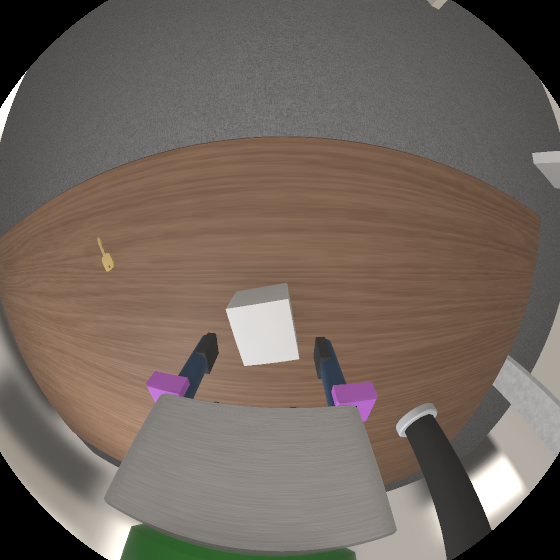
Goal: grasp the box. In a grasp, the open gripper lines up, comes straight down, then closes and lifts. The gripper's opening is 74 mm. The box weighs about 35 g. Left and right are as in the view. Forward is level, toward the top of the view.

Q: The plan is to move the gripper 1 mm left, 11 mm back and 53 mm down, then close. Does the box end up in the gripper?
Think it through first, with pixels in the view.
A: Open fingertips: [232, 323] and [305, 325]
Their height above the table: 14 mm
Way in: clear.
The fingers overlap it by 30 mm from their tips.
Width at the pads: 56 mm
Once gripped, the pads press on it about 10° from head-on.
Weight: about 35 g
Center of mass: [265, 324], 5 mm horizontally from the middle of where it's gripped
The pads can hold that.
Answer: Yes.

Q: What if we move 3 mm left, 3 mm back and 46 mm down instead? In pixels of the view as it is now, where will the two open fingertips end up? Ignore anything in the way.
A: [228, 319] and [304, 322]

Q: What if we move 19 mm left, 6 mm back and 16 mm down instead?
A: [203, 338] and [288, 343]

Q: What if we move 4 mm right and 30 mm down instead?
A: [230, 325] and [313, 328]

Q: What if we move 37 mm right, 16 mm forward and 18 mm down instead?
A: [265, 315] and [355, 316]
